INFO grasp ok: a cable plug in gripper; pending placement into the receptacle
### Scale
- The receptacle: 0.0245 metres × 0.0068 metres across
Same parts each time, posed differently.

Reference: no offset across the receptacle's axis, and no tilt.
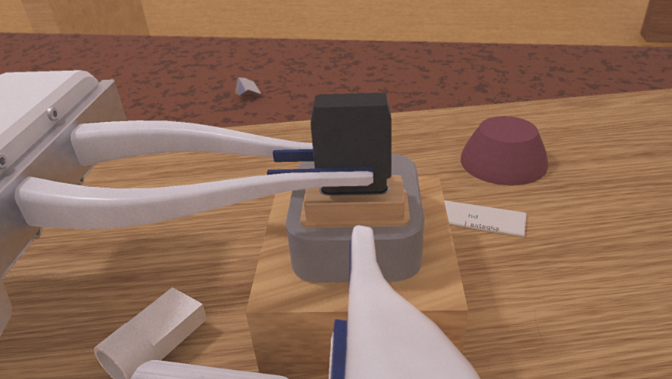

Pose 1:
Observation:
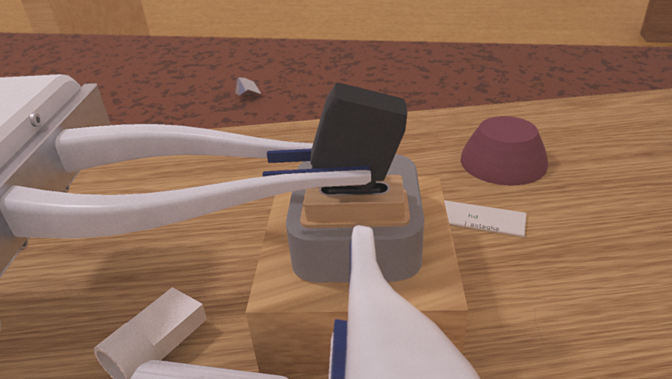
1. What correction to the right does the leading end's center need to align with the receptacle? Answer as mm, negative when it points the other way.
4
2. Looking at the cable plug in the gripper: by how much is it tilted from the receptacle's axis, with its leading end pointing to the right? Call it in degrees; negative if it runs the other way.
-18
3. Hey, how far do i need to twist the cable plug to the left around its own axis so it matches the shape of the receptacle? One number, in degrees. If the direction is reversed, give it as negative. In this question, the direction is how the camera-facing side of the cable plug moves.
3
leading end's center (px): (342, 179)

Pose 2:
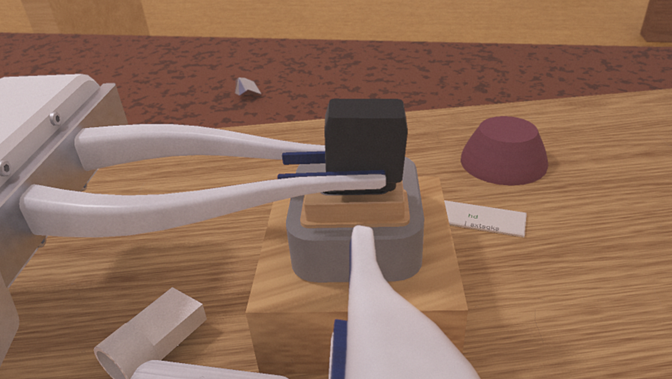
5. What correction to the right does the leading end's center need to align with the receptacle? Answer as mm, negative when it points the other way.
-3
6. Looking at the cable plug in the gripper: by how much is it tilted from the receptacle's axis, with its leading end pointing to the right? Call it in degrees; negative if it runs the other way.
-3
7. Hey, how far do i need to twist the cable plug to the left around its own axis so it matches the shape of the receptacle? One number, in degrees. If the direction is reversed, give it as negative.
1
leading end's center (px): (363, 185)

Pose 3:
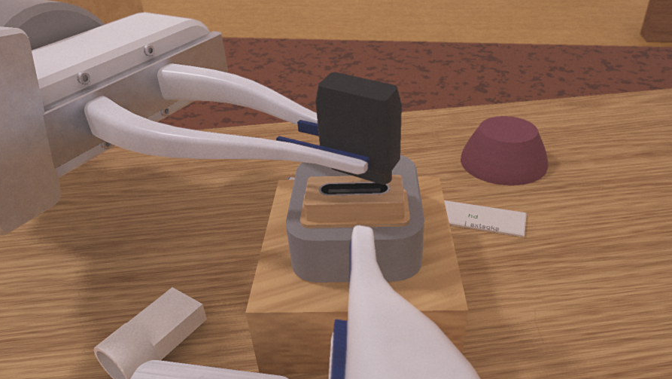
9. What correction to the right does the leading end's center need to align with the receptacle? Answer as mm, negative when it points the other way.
-2
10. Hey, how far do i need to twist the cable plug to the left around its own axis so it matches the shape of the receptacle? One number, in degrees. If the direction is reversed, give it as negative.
-27
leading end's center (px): (360, 172)

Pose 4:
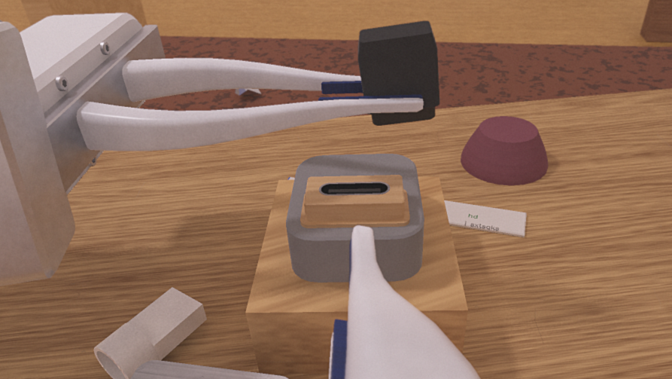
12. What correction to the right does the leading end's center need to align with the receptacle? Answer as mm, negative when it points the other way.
-19
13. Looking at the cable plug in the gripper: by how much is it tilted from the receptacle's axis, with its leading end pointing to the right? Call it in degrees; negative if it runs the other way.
6
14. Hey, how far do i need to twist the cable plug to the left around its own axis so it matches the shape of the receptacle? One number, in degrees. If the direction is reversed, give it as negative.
0
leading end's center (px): (403, 118)

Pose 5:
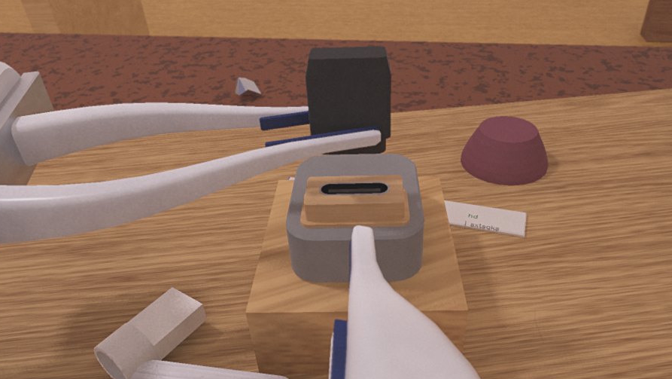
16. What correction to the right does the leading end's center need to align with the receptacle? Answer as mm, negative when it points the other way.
0
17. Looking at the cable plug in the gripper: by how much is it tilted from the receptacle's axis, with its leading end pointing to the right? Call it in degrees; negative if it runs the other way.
0
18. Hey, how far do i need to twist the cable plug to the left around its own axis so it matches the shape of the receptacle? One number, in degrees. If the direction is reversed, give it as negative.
0
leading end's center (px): (351, 150)

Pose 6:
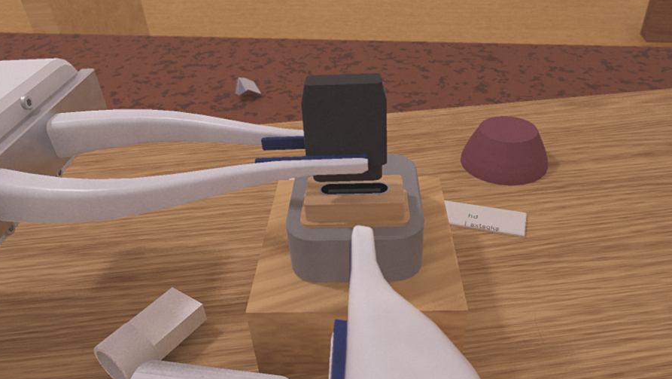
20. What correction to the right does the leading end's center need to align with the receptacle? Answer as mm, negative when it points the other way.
2
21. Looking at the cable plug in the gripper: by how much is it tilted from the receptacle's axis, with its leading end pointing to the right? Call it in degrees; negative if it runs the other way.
0
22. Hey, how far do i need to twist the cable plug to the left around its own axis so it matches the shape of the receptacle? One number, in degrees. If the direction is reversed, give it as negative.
1
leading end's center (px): (347, 177)

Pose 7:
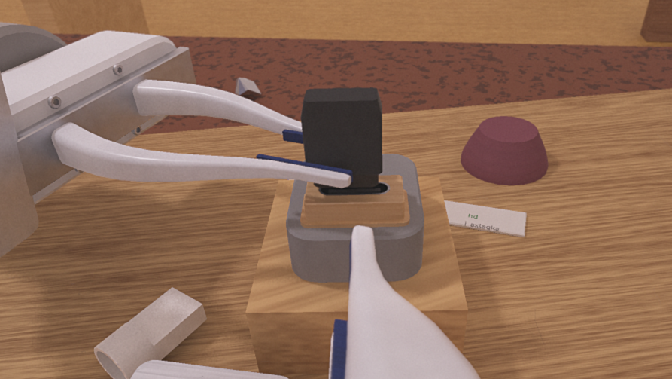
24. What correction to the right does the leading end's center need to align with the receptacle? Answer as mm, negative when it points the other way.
3
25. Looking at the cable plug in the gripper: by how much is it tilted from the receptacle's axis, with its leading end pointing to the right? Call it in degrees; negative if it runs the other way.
0
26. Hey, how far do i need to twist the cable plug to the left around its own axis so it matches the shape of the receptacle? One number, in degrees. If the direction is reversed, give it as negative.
-1
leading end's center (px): (345, 183)
